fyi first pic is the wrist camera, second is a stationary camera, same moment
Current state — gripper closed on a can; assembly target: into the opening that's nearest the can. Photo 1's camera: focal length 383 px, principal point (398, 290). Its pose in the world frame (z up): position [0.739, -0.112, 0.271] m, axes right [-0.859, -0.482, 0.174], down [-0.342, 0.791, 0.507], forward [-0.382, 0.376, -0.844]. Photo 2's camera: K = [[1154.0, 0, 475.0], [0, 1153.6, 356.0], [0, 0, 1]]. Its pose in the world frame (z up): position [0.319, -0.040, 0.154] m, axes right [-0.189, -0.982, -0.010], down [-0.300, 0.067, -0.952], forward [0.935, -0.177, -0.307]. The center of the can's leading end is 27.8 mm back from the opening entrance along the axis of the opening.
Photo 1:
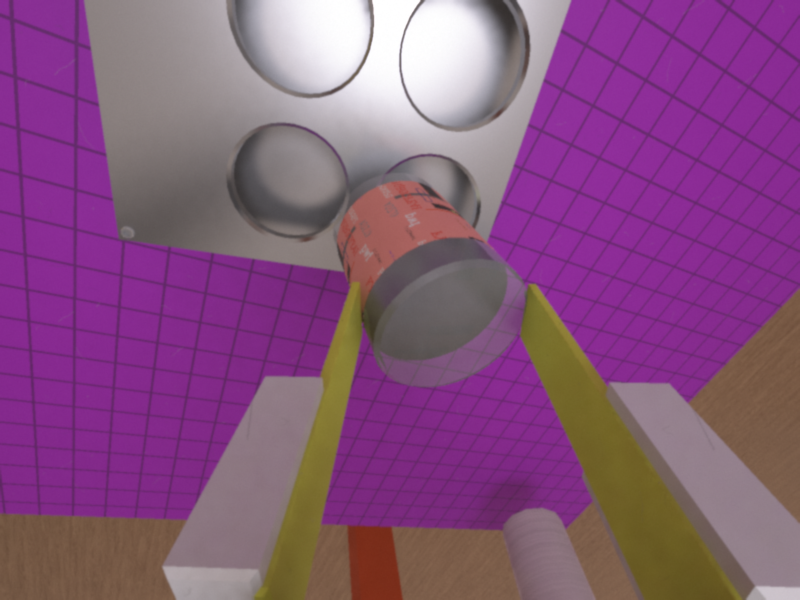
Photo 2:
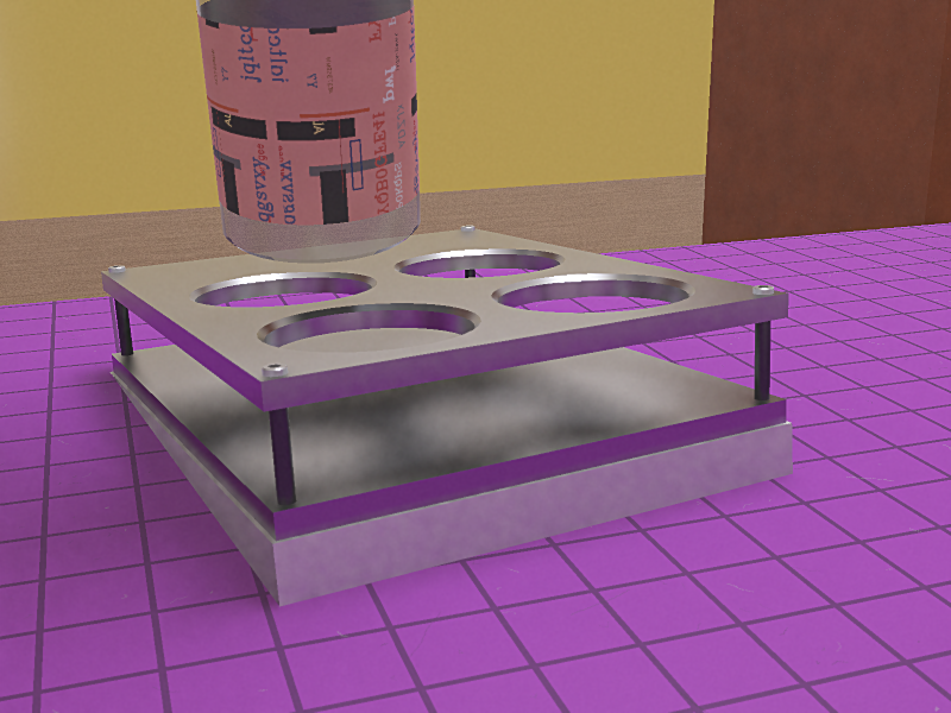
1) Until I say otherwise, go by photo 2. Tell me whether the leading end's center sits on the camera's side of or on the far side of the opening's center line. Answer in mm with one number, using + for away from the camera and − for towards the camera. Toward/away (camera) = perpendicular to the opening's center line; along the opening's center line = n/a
20.6
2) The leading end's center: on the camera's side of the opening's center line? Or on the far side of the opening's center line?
Far side
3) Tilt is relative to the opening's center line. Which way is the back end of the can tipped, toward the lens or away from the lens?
Toward the lens
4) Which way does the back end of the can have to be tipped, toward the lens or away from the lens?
Away from the lens
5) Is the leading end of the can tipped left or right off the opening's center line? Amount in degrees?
Left, 0.5°
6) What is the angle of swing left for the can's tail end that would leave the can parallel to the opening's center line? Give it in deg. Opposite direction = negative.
0.5
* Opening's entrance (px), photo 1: (426, 211)
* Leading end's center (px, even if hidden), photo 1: (390, 228)
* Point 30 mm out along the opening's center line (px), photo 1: (435, 230)
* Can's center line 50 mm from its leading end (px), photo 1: (423, 281)
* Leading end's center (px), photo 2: (322, 227)
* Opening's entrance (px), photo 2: (369, 325)
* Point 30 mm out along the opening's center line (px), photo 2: (362, 226)
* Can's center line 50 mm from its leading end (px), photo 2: (310, 66)
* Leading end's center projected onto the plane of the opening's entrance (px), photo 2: (329, 314)
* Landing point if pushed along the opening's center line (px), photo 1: (386, 211)
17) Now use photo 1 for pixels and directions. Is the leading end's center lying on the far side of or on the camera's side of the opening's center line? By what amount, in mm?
Camera's side, 9.1 mm
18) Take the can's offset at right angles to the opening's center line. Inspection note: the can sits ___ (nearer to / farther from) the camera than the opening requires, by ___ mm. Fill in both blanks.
Nearer to, 9.1 mm
